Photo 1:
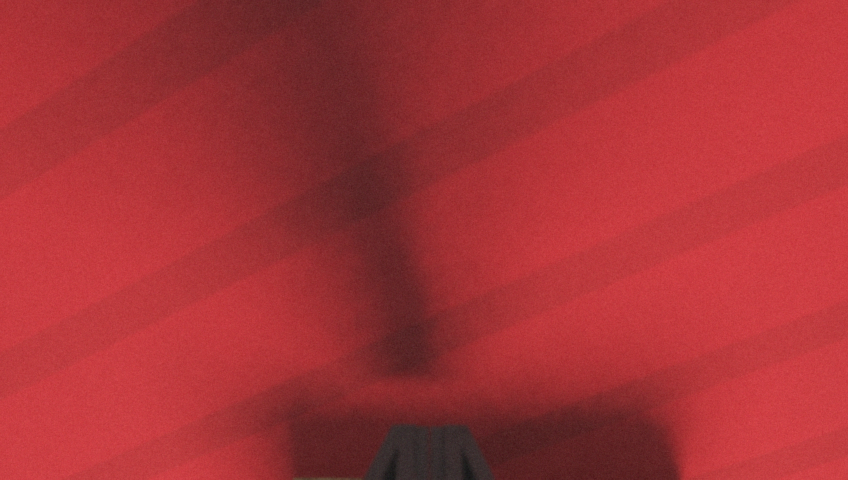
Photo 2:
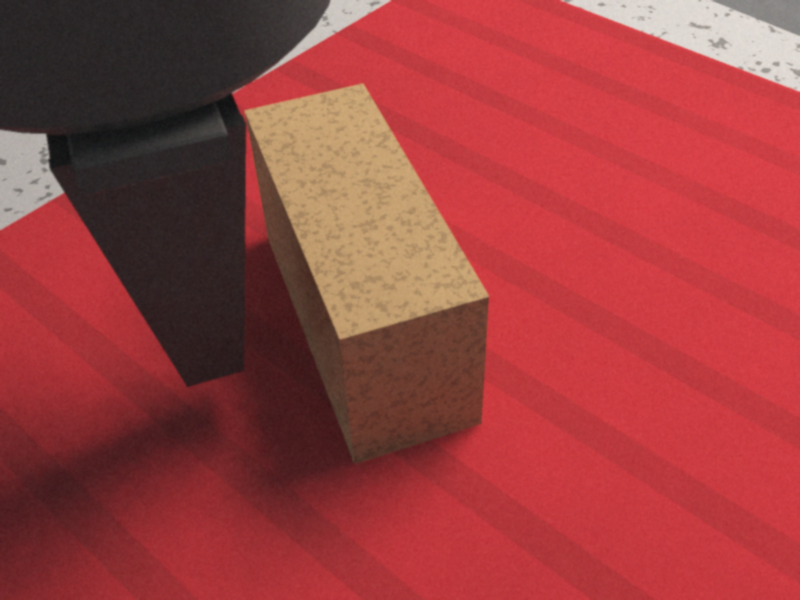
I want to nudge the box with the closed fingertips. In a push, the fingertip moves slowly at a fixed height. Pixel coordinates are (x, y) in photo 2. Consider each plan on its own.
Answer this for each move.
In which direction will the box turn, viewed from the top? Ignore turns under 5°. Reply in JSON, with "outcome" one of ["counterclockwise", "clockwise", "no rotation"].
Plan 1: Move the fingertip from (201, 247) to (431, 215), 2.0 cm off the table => {"outcome": "clockwise"}
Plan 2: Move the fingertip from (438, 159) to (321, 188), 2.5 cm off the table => {"outcome": "counterclockwise"}
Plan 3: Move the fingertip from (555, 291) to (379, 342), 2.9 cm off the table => {"outcome": "clockwise"}
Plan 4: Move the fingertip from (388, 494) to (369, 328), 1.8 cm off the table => {"outcome": "no rotation"}
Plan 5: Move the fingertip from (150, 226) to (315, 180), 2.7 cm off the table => {"outcome": "clockwise"}
